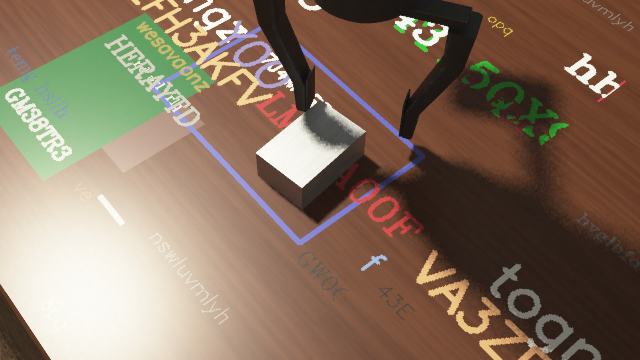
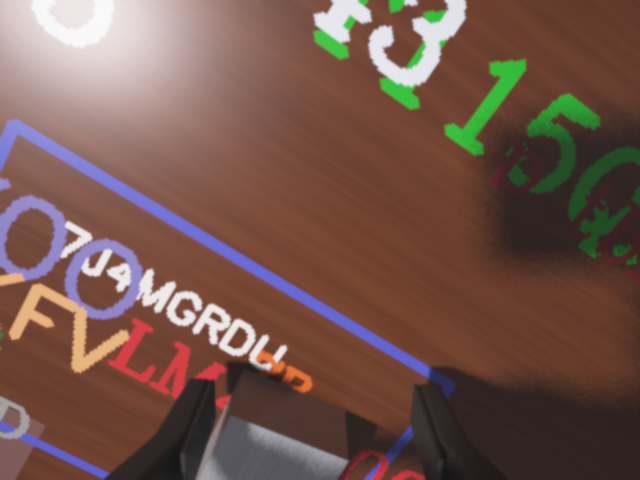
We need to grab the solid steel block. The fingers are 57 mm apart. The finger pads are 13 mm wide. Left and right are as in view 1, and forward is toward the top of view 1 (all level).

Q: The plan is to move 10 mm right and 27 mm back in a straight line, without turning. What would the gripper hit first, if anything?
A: The solid steel block
